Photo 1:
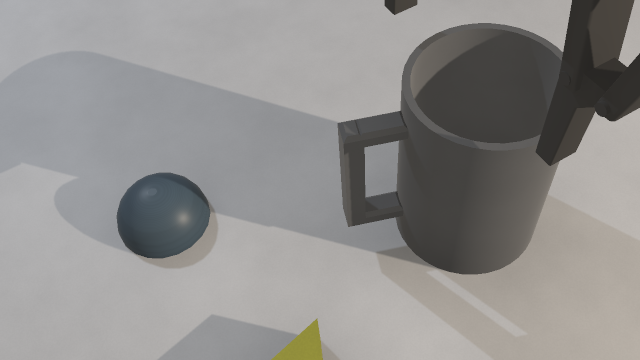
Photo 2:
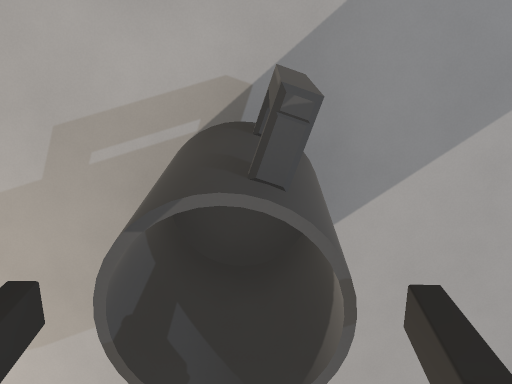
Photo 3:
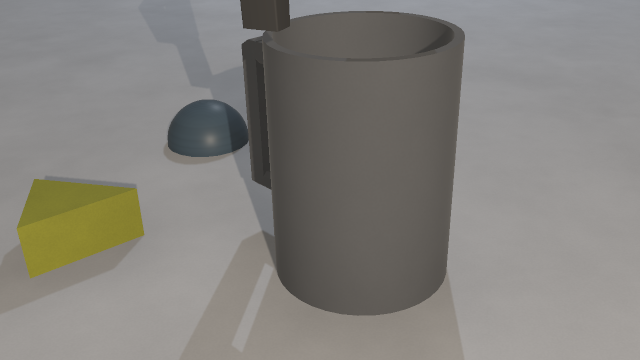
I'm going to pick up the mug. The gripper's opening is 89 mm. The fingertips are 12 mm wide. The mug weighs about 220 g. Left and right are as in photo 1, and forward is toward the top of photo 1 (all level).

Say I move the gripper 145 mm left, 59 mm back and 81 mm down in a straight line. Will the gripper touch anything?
No
